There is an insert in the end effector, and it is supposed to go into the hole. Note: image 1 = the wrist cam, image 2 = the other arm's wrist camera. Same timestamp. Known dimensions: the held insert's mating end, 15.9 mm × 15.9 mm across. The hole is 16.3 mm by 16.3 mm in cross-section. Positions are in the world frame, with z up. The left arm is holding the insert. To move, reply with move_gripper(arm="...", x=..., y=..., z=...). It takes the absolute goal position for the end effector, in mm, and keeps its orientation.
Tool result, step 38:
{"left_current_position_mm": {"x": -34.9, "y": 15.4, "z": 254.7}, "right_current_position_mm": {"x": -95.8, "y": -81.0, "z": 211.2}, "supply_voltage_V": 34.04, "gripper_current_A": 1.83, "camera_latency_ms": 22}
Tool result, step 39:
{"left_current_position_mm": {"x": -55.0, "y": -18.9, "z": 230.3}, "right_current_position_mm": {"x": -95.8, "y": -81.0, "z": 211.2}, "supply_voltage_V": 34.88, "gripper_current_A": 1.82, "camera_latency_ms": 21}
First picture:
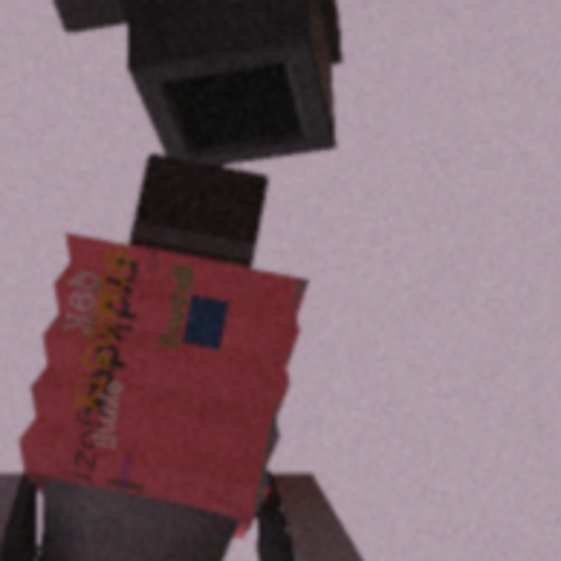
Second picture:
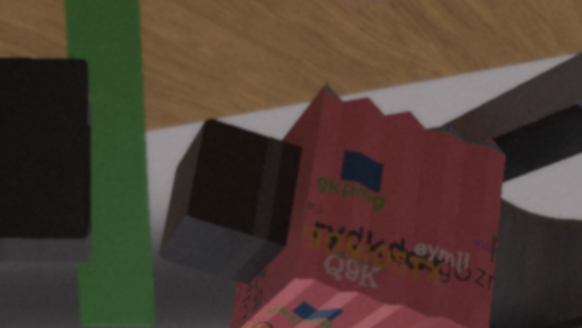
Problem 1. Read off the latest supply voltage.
34.88 V
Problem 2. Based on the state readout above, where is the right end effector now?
{"x": -95.8, "y": -81.0, "z": 211.2}
